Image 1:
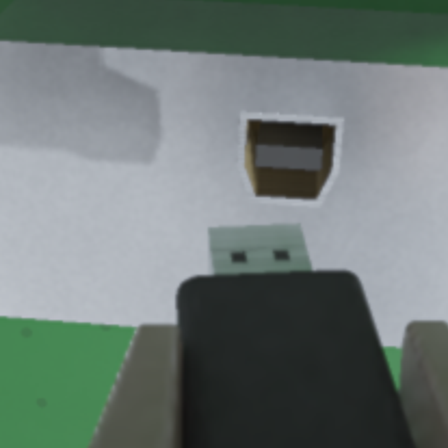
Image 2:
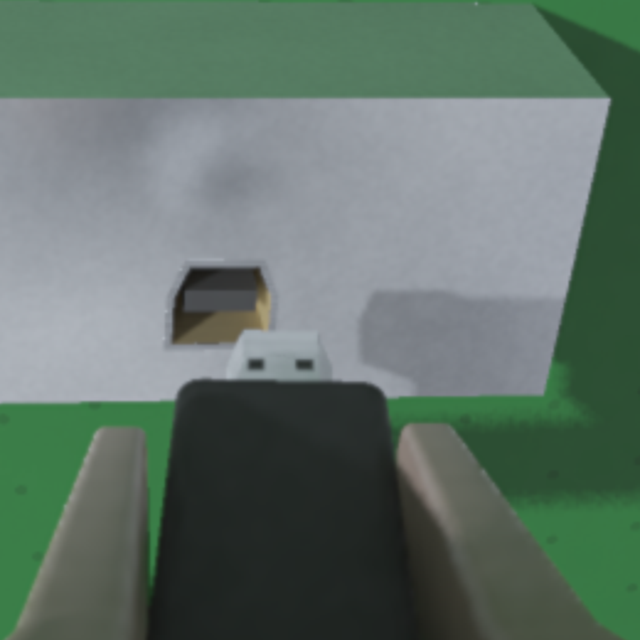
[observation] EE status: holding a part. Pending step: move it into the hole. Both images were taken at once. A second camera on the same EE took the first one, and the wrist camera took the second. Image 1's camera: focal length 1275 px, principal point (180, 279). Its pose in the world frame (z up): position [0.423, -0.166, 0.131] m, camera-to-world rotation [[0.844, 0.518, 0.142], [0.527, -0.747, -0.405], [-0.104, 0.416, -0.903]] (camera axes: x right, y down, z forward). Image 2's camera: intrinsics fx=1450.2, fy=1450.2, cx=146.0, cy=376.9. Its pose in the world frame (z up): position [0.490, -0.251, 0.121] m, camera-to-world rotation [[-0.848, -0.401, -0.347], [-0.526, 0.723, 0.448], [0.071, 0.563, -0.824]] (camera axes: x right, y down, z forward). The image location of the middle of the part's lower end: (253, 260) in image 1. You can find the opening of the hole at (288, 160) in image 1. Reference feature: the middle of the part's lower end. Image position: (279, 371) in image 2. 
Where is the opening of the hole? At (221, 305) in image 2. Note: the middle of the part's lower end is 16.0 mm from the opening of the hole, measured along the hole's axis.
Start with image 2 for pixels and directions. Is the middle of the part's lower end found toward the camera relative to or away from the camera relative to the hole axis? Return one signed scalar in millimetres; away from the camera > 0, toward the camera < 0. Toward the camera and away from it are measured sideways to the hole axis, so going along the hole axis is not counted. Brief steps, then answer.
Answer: Image 2: tip at (279, 371), hole at (221, 305)
Image 1: tip at (253, 260), hole at (288, 160)
Let g be the gap along the axis, d the offset away from image 2's camera, and s the offset to the right in image 2
s ≈ 3.3 mm
In image 2 it looks 5.9 mm out along the axis: 0.53 g + 0.85 d - 0.02 s = 5.9
In image 1 it looks 8.9 mm out along the axis: 0.33 g - 0.91 d + 0.26 s = 8.9
Solving: g = 16.1 mm, d = -3.0 mm
Answer: -3.0
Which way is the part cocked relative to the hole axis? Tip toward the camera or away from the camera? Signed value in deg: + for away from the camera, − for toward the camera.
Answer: +8
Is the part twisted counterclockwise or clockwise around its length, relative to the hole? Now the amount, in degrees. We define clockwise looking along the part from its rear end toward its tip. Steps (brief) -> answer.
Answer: Across its tip, its midline runs from (227, 370) to (331, 372)
Matched to the hole, that would run from (227, 368) to (331, 374)
So it's rolled about 3° counterclockwise
Answer: counterclockwise, 3°
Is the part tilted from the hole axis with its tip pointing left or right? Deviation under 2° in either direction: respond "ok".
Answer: right
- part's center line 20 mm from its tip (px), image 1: (278, 394)
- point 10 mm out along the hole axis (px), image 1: (285, 197)
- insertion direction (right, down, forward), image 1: [0.10, -0.42, 0.90]
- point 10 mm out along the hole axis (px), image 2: (235, 369)
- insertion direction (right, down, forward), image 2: [-0.07, -0.56, 0.82]
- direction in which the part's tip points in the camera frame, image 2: [0.08, -0.48, 0.87]
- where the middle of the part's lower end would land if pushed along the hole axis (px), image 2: (252, 267)
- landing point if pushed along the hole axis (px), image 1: (261, 195)
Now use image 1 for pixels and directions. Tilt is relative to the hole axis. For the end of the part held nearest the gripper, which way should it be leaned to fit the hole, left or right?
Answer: left
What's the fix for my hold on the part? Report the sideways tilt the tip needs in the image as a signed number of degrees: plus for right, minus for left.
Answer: 9°
